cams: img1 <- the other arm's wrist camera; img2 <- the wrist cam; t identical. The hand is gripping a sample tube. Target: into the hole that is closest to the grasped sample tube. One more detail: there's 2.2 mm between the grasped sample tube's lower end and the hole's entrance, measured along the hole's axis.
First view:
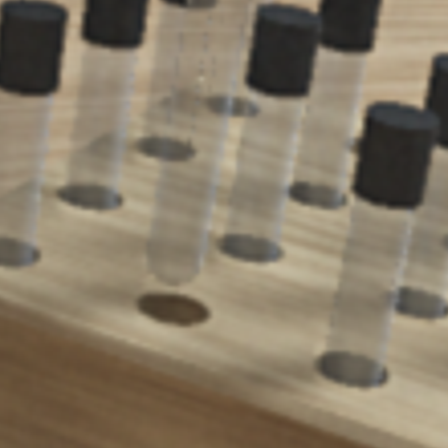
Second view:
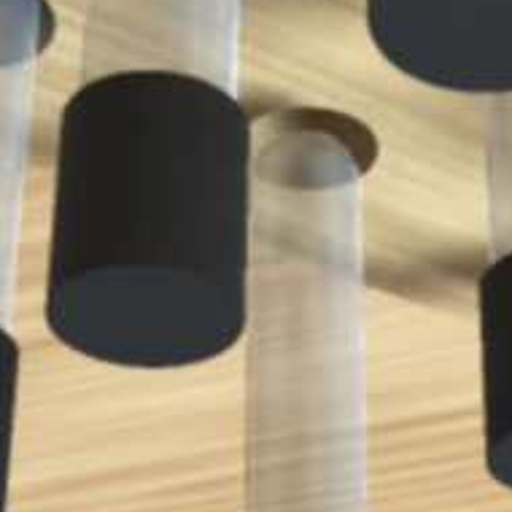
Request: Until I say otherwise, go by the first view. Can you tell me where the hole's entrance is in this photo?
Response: [173, 308]
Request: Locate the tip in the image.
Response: [169, 282]
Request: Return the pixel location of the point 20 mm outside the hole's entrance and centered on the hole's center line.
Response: [194, 179]
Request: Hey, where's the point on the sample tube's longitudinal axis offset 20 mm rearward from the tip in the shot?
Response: [192, 155]
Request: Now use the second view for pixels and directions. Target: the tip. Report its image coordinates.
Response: [304, 140]
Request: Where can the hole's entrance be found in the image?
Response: [307, 149]
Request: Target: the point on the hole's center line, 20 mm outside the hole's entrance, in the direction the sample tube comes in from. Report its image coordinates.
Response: [306, 379]
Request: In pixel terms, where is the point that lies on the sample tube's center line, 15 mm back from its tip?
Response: [304, 319]
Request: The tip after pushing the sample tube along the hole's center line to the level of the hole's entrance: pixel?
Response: [304, 117]
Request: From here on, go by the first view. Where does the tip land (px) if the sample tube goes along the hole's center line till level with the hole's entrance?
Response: [167, 295]
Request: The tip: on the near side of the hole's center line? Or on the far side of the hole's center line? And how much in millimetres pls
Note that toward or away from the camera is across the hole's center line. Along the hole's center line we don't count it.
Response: far side, 3.9 mm
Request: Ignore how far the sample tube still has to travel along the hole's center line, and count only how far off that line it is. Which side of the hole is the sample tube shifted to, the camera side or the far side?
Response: The far side, 3.9 mm.
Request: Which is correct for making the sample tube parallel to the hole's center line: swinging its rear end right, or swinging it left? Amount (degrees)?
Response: left, 1 deg
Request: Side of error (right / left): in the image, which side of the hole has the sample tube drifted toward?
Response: Left
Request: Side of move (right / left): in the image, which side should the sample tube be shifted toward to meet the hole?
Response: Right
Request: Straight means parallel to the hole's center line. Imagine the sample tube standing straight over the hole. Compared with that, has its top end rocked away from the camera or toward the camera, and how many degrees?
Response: Toward the camera, 2 degrees.
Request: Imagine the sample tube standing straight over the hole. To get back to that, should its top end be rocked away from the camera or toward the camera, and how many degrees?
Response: Away from the camera, 2 degrees.
